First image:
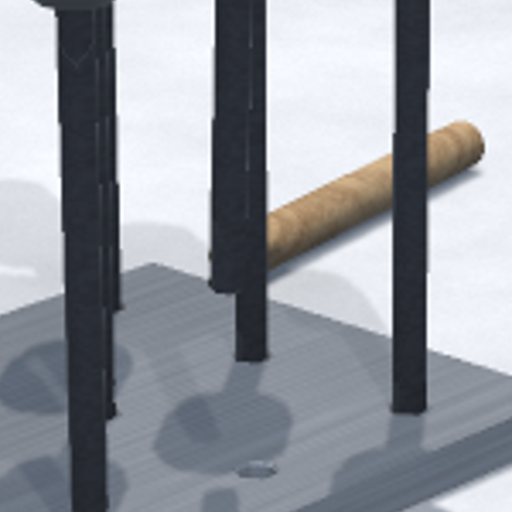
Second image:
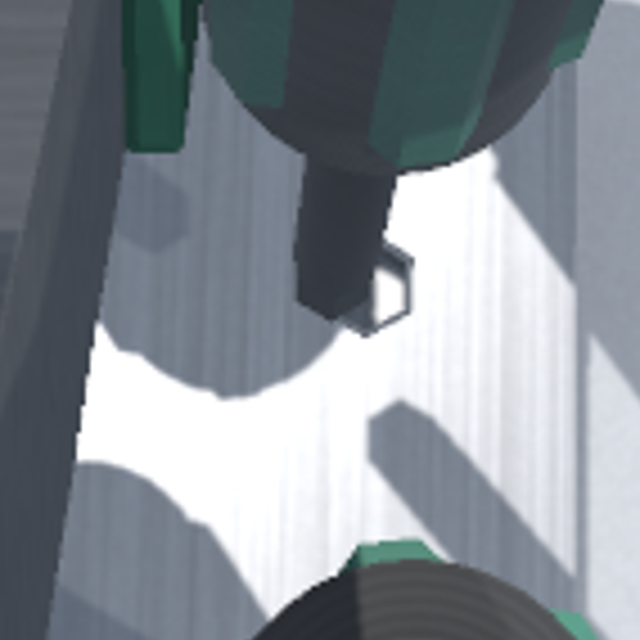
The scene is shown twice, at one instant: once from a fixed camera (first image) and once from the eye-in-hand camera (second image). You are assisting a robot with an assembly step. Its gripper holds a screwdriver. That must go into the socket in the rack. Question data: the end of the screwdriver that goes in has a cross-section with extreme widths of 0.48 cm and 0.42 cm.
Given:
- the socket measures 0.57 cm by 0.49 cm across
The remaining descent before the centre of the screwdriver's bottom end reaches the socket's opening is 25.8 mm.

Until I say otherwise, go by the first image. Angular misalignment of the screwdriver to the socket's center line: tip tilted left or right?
Left
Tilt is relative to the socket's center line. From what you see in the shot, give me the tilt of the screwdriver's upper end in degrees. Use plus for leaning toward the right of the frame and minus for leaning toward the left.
2°
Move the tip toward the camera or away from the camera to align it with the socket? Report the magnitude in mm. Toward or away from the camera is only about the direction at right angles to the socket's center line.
0 mm
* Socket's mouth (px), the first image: (256, 469)
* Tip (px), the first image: (226, 289)
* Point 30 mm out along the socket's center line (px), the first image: (254, 258)
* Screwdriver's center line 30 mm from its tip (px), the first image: (232, 68)
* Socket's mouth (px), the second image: (366, 283)
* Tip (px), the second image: (330, 280)
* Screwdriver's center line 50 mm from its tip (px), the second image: (361, 119)
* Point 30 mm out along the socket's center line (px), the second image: (377, 223)
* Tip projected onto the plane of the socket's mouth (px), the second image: (325, 327)
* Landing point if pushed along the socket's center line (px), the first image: (229, 470)
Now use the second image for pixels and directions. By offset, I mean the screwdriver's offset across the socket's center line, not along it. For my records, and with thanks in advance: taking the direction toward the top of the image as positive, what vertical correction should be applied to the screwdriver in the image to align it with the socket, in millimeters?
+3 mm
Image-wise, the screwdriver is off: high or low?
Low
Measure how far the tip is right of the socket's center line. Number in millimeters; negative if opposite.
-3
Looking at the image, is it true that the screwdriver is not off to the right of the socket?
Yes
